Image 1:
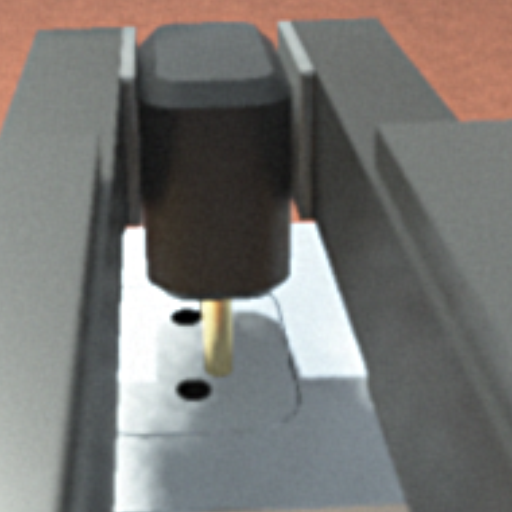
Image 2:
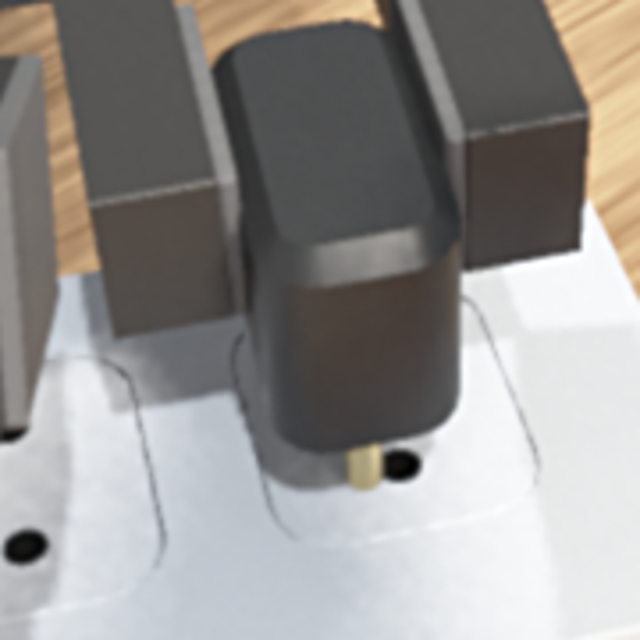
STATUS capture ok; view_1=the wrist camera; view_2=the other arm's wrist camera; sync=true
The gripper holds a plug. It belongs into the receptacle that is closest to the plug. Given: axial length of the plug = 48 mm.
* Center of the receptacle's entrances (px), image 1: (189, 351)
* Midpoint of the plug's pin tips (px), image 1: (215, 339)
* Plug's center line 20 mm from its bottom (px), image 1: (212, 224)
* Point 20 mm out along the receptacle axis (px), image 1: (188, 242)
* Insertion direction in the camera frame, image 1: [0.02, 0.90, 0.43]
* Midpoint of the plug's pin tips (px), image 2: (347, 413)
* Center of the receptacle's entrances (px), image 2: (379, 407)
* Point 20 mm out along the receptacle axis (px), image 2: (369, 285)
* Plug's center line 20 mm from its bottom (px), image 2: (340, 304)
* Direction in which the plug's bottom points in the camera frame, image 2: [0.06, 0.67, 0.74]
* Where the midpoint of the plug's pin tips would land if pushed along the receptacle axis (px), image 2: (348, 421)
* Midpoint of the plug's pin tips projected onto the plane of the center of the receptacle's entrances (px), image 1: (215, 346)
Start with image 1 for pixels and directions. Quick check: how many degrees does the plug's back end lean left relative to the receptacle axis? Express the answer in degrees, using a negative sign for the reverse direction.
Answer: 0.8
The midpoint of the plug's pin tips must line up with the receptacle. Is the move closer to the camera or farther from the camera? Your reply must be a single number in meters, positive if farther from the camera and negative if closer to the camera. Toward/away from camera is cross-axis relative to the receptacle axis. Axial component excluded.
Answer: -0.0013
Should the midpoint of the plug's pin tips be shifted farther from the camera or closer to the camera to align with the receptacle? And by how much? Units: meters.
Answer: 0.0013 m closer
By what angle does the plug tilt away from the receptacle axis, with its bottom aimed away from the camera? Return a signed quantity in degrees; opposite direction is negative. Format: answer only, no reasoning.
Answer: -5.9
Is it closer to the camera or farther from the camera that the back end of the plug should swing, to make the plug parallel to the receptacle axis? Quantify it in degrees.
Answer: 5.9° closer
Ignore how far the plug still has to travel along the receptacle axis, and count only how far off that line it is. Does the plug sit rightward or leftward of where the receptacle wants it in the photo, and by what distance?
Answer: Rightward, 4.0 mm
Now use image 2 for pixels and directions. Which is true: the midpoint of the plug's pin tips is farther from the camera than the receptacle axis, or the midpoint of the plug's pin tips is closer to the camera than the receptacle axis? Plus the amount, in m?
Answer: 0.0017 m closer
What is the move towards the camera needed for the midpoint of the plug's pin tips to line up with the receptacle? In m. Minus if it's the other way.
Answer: -0.0017
